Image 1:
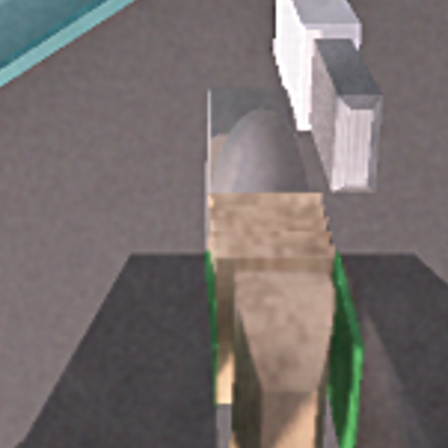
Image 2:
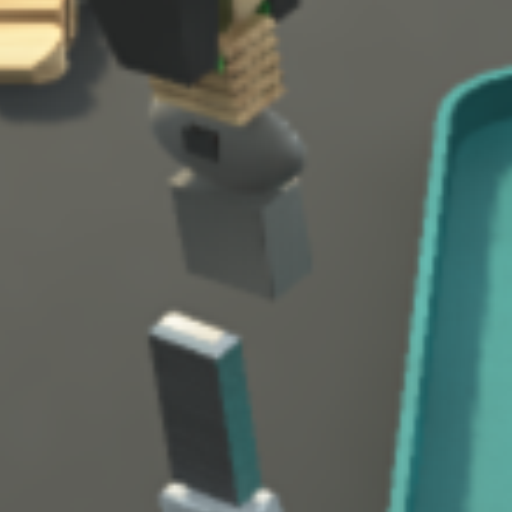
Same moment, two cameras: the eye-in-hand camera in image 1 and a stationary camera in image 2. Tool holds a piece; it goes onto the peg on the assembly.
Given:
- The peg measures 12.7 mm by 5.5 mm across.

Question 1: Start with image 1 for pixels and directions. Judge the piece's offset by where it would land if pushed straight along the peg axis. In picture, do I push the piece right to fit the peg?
Yes
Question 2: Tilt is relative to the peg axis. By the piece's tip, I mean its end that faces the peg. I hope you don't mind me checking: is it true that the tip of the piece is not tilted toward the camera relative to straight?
No
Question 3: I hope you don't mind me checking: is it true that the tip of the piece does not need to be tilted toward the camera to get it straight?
Yes
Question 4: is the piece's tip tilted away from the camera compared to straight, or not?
no
